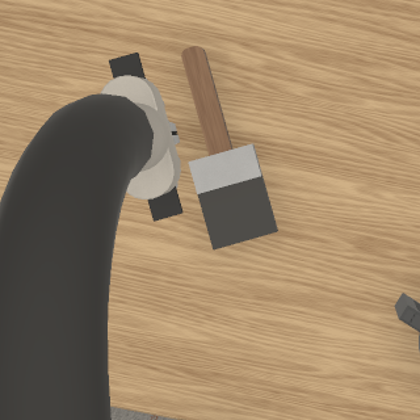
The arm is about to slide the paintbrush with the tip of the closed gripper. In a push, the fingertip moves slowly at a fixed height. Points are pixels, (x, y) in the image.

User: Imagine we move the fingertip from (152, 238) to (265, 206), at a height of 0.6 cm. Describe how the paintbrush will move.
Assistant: It slides, and turns counterclockwise by about 30° (seen from above).
